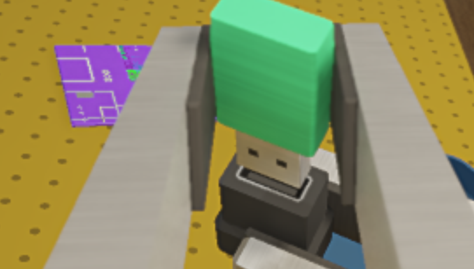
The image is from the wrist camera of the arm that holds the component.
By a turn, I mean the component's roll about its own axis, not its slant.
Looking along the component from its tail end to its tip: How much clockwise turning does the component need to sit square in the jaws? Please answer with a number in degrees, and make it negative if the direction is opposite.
-27
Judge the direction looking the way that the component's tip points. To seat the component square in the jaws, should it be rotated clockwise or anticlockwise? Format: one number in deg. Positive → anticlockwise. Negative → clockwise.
27
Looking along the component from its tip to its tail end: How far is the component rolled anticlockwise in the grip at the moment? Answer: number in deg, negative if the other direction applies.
27
